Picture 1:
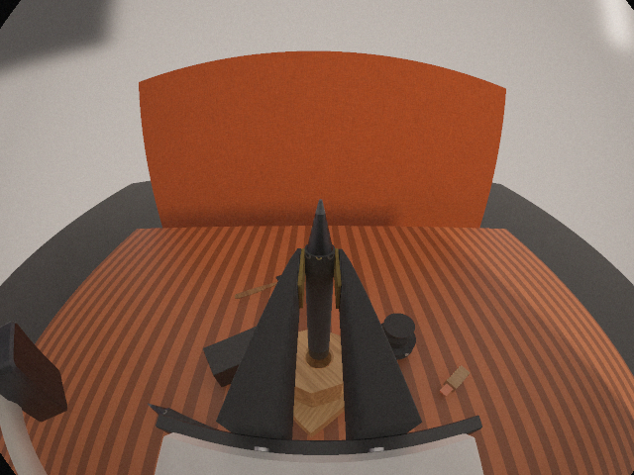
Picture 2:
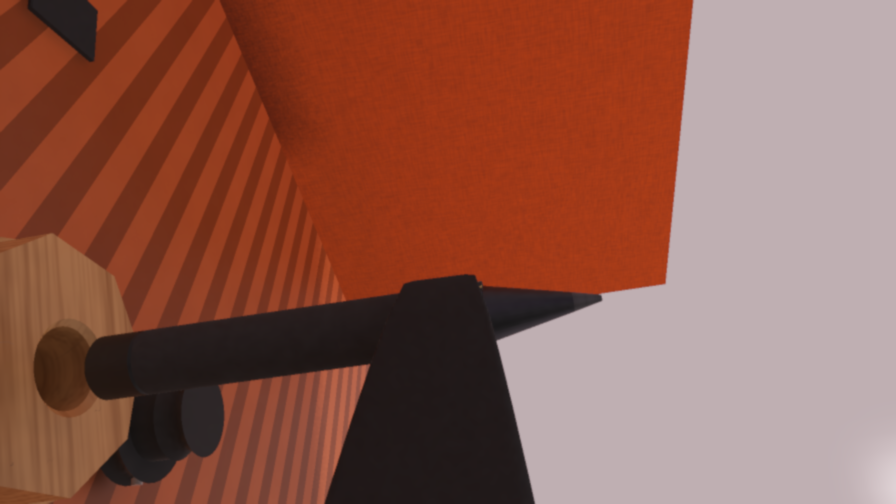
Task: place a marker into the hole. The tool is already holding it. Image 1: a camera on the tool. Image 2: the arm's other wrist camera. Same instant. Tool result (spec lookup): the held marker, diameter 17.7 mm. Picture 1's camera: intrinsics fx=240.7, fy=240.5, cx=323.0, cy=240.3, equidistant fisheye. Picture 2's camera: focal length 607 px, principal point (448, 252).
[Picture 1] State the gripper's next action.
It's lined up and straight, so slide it straight in.
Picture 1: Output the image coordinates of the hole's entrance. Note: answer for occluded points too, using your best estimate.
(318, 356)
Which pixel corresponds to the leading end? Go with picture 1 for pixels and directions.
(318, 352)
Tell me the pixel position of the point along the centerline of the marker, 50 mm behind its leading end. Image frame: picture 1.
(319, 315)
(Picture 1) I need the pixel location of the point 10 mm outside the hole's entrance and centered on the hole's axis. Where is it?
(318, 350)
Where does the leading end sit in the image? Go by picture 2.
(103, 368)
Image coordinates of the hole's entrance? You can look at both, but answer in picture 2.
(71, 367)
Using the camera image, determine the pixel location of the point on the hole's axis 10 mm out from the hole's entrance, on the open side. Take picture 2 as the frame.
(104, 362)
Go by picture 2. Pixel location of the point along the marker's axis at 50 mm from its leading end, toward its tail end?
(276, 343)
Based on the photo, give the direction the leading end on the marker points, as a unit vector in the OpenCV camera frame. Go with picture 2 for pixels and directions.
[-0.99, 0.15, 0.08]
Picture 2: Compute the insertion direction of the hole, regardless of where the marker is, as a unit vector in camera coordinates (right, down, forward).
[-0.98, 0.15, 0.09]
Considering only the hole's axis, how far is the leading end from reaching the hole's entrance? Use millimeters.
10.5 mm
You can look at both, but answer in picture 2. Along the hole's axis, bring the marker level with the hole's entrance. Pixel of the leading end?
(68, 373)
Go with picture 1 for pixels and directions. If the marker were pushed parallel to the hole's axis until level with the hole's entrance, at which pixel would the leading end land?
(318, 358)
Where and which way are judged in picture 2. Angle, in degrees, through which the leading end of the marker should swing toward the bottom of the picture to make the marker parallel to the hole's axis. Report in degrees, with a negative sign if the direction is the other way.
0
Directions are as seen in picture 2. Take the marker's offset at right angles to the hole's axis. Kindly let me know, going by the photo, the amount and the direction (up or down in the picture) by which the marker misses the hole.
Down, 1.6 mm
